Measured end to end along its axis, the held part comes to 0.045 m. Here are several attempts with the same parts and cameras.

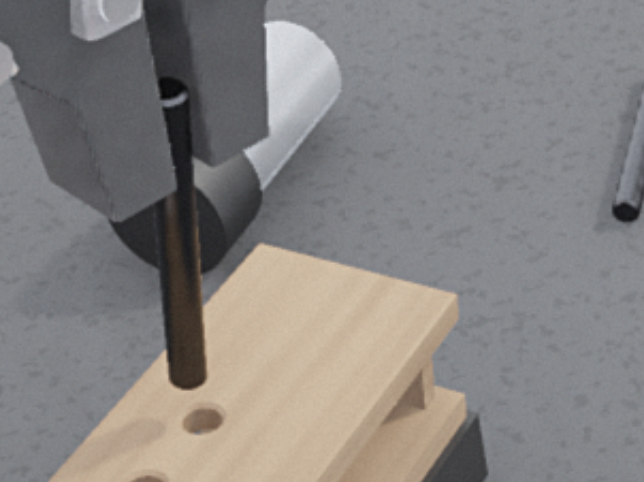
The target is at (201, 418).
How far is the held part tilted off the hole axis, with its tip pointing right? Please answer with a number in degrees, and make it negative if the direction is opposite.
-4
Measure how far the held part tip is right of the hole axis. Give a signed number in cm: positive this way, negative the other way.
-0.1
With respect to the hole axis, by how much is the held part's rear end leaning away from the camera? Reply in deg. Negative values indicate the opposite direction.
-8
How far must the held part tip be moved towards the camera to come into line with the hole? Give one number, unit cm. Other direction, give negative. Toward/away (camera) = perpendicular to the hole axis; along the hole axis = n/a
0.1
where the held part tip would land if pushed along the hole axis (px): (195, 413)
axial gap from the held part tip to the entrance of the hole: 0.6 cm

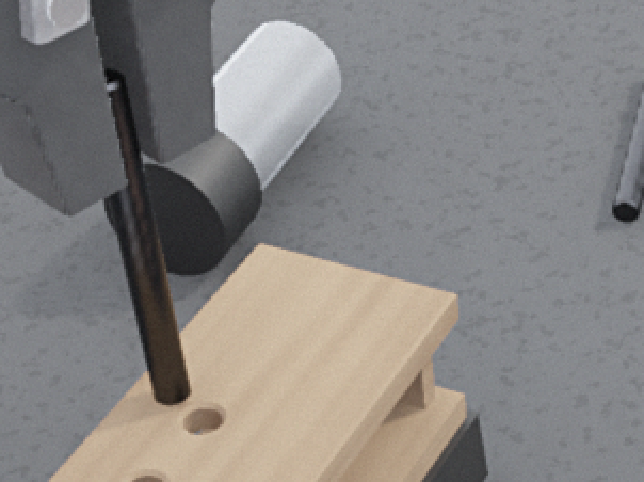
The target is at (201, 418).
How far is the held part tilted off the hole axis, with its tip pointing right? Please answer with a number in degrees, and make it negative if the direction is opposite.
1
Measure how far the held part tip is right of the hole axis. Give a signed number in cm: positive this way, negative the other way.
-0.3
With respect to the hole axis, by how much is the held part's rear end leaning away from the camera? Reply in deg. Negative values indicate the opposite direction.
3
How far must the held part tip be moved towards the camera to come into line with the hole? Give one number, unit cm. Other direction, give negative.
0.5
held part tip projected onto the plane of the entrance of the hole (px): (173, 397)
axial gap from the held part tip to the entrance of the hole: 0.0 cm

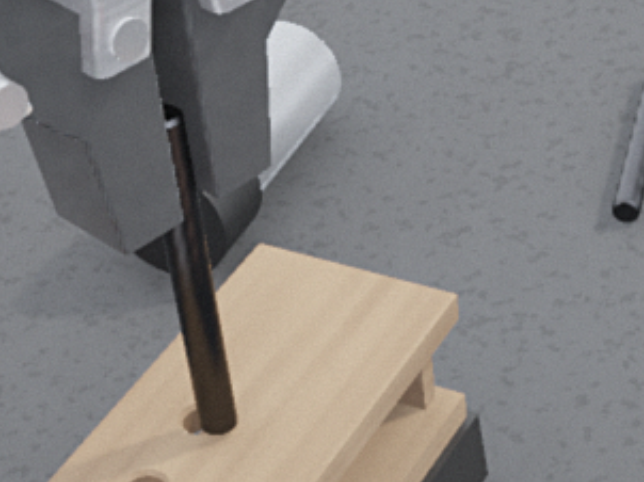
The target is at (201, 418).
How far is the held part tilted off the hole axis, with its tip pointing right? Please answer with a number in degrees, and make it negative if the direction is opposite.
0
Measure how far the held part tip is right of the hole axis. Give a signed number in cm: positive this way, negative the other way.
0.2
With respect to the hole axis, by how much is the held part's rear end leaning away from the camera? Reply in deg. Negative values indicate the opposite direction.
0
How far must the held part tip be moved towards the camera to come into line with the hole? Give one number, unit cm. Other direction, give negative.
-0.3
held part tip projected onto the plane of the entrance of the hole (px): (219, 428)
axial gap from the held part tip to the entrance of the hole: 0.1 cm

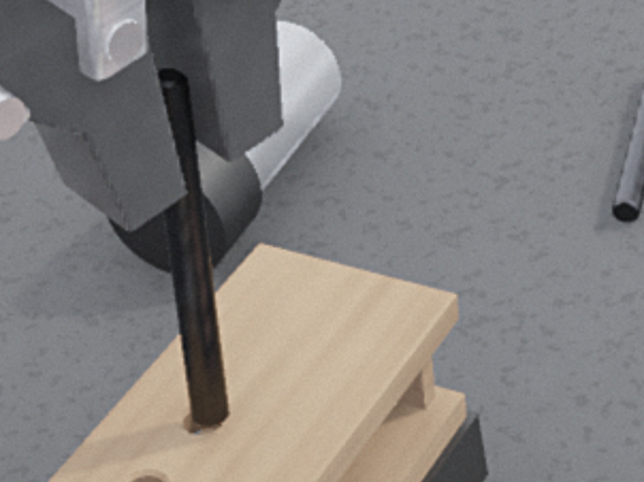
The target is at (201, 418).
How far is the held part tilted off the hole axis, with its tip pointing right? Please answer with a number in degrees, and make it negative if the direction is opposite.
-3
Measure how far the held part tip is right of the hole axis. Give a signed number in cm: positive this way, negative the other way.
0.1
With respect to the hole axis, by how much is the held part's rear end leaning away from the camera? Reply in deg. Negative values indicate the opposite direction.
8
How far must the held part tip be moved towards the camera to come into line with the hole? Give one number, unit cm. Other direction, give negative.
-0.2
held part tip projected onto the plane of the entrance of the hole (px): (212, 425)
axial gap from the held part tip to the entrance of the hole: 0.1 cm

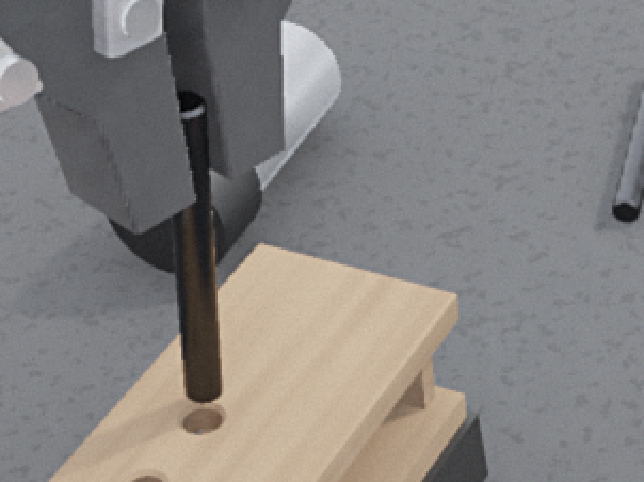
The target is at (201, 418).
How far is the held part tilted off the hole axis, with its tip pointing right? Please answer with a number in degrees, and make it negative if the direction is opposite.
-5
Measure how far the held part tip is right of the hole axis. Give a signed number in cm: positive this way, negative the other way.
0.1
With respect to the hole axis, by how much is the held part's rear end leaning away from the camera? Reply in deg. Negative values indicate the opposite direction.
-6
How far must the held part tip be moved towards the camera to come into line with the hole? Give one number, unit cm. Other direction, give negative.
0.2
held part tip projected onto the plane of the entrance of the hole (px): (206, 403)
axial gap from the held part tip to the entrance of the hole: 0.2 cm

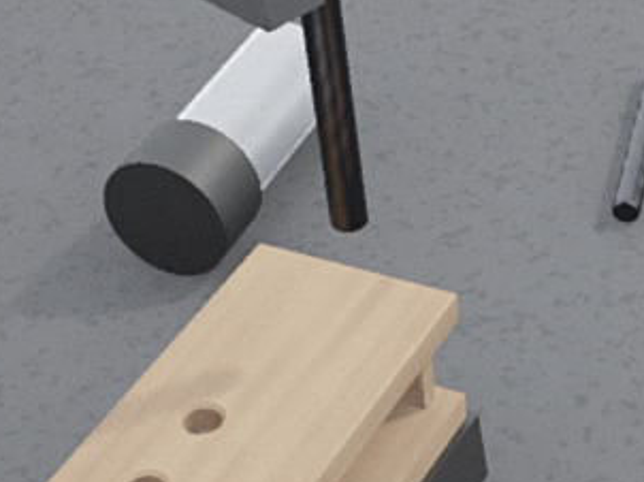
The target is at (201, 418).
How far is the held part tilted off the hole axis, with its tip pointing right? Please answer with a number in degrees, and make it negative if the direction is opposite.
1
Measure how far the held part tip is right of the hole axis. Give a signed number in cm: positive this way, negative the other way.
2.1
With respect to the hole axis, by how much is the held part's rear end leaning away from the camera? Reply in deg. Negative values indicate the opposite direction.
-2
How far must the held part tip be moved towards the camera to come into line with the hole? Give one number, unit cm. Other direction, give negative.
1.1
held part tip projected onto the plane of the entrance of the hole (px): (363, 334)
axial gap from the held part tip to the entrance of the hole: 1.8 cm

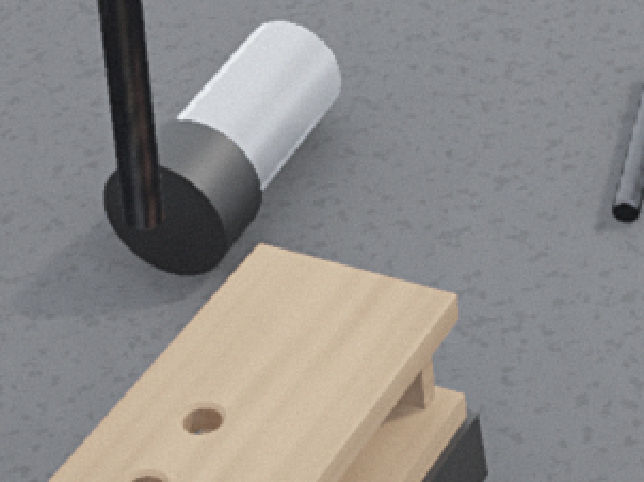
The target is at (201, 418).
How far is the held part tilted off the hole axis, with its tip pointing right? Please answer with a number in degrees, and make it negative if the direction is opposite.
-4
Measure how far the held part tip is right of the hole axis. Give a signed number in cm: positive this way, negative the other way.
-0.2
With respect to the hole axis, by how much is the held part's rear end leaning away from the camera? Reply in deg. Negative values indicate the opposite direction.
4
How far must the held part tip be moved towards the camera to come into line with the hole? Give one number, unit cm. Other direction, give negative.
0.3
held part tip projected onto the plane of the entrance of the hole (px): (181, 405)
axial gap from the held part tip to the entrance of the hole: 2.8 cm

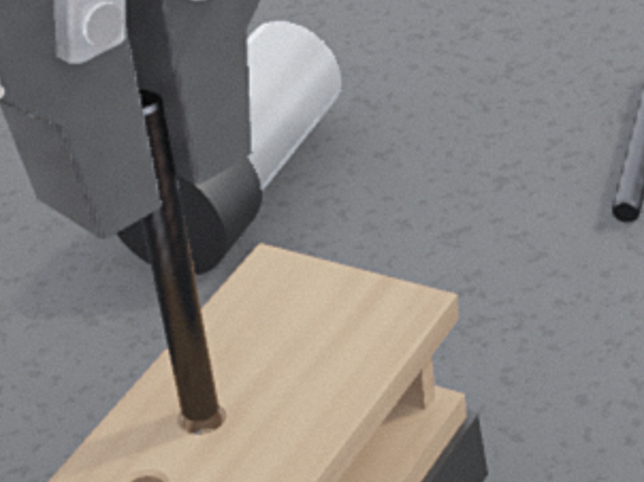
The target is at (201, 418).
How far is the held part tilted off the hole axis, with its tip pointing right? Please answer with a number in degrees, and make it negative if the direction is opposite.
0
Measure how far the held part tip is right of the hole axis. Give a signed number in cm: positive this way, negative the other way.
0.0
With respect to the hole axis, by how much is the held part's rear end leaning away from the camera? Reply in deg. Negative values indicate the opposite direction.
0
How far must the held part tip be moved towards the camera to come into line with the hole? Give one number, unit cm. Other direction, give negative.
0.0
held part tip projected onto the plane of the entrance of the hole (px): (201, 418)
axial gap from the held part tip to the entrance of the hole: 0.1 cm
